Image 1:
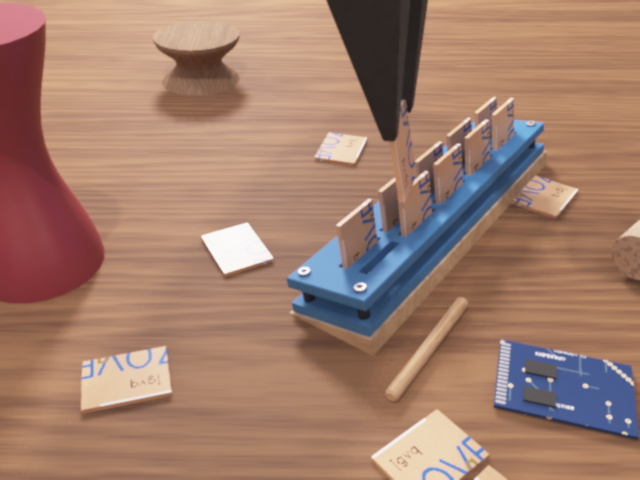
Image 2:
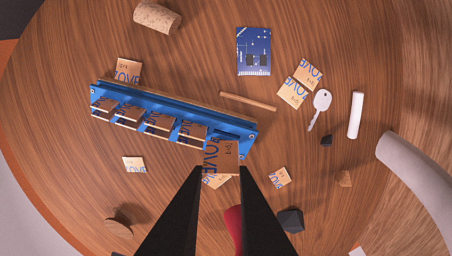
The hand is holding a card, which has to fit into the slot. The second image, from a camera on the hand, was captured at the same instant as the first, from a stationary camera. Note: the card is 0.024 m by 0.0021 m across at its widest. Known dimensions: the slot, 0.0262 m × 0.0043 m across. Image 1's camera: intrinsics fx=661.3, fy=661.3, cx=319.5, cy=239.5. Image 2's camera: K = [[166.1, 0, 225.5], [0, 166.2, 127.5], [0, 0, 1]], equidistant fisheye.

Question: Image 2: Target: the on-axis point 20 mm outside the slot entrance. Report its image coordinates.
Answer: x=226, y=147
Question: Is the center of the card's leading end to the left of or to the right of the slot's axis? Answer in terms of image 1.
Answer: right
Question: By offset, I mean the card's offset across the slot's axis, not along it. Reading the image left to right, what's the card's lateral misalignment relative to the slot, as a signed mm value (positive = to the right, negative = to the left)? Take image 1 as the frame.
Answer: +14 mm
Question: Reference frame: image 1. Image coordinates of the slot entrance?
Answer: x=379, y=256
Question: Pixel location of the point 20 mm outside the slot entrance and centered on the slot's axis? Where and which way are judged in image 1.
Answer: x=374, y=214
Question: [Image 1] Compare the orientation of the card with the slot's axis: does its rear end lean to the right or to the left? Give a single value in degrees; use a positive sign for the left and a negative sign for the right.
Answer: 3
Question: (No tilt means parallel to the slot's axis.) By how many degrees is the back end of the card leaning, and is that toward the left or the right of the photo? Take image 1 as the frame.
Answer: 3°, toward the left.
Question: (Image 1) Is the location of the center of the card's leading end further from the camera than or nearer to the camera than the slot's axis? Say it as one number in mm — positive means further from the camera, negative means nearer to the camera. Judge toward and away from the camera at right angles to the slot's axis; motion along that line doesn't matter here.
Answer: -1
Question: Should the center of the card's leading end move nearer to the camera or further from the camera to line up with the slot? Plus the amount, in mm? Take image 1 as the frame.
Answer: further, 1 mm
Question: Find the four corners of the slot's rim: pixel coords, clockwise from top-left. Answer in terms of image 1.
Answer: x=357, y=271, x=391, y=240, x=400, y=242, x=366, y=274
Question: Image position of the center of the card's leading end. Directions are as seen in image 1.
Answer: x=408, y=189
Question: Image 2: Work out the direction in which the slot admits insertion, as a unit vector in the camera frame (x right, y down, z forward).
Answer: [0.01, -0.54, 0.84]
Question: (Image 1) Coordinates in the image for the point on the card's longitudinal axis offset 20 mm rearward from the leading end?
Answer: x=400, y=141
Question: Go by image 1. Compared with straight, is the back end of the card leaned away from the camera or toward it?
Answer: Away from the camera
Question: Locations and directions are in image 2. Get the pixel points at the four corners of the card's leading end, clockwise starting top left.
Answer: x=207, y=139, x=238, y=140, x=238, y=142, x=207, y=142
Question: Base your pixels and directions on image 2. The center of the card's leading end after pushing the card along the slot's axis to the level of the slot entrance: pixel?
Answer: x=223, y=121
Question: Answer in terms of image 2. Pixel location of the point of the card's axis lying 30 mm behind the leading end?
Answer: x=220, y=172
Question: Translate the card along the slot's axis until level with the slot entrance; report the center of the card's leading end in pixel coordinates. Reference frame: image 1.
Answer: x=414, y=254
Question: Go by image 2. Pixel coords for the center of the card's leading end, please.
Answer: x=222, y=141
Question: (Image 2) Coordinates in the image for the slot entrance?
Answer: x=226, y=134
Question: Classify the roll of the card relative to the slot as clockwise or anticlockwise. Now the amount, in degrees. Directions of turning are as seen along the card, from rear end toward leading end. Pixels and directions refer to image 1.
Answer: anticlockwise, 18 deg
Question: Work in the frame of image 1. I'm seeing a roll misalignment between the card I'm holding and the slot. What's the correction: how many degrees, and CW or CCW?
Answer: 18° CW
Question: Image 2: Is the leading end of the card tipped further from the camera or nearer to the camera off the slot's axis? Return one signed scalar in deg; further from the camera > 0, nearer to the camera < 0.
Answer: -4
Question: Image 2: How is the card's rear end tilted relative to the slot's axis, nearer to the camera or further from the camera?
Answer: further
